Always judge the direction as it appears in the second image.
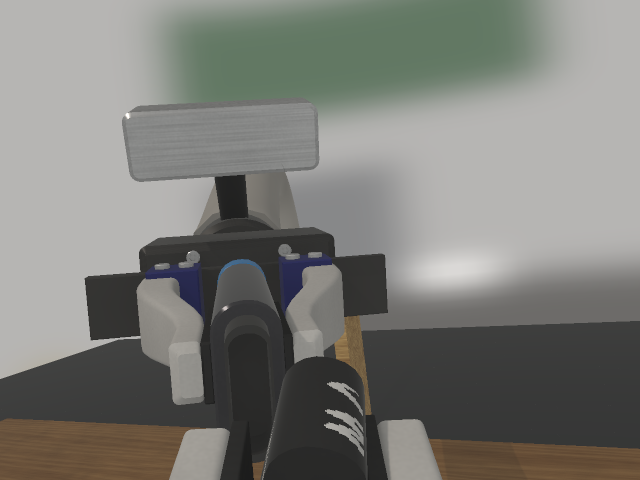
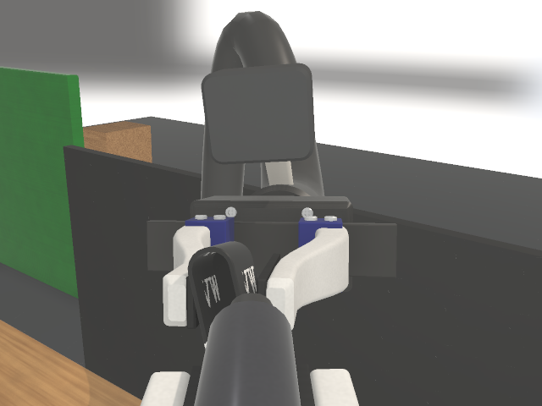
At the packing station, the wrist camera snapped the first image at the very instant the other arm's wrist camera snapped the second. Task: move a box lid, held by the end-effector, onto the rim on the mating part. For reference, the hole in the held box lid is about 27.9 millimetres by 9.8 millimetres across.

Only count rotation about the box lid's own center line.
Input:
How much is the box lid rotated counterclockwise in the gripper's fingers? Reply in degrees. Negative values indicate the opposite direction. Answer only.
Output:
14.4
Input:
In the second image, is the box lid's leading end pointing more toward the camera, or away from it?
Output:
toward
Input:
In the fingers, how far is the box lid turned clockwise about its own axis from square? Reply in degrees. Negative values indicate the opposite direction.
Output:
-14.4
